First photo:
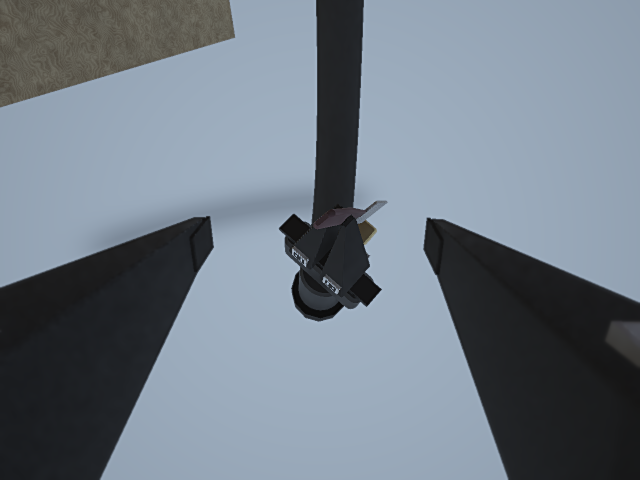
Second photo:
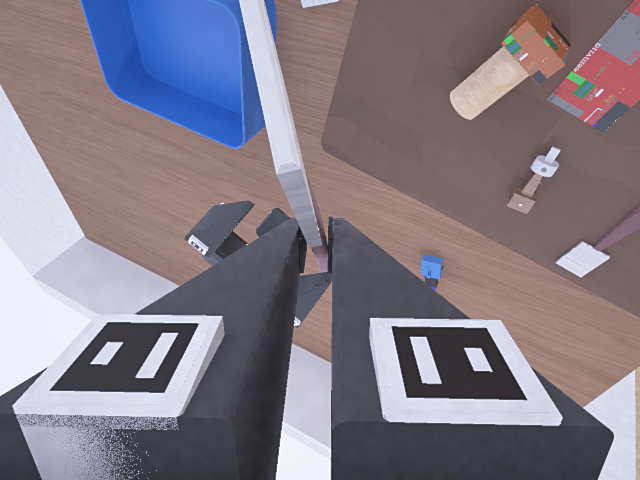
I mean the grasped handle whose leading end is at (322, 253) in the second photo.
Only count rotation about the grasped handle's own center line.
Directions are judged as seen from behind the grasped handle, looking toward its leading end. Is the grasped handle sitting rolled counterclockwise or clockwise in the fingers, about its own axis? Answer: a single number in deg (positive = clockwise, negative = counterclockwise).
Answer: -14
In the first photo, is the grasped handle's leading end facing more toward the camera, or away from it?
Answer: Toward
